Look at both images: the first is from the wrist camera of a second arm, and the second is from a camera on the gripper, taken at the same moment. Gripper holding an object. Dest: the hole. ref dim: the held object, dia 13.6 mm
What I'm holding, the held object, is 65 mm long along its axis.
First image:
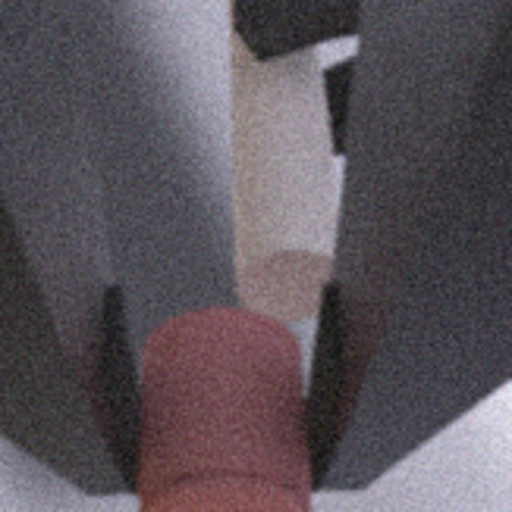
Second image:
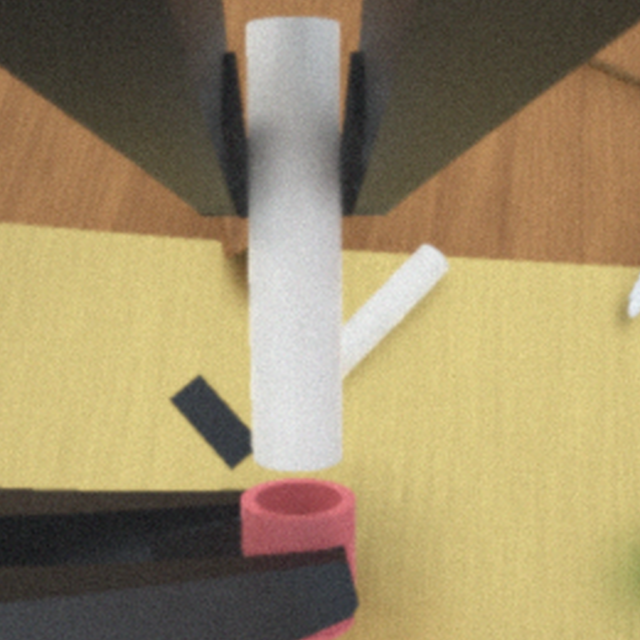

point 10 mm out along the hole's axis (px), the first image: (221, 294)
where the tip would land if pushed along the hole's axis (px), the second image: (298, 518)

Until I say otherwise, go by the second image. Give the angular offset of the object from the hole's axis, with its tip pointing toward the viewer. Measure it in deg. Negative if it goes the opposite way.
0
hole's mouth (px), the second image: (298, 498)

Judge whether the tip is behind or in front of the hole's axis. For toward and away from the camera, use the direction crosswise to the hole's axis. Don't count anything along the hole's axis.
in front

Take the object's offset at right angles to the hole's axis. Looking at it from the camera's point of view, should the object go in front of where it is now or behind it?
behind
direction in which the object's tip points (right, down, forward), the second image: [0.01, 1.00, 0.02]
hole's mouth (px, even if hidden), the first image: (222, 358)
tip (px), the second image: (297, 456)
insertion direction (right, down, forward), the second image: [0.01, 1.00, 0.02]
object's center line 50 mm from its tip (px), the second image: (293, 126)
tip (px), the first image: (292, 286)
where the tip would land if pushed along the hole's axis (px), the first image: (296, 354)
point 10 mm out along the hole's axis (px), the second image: (297, 441)
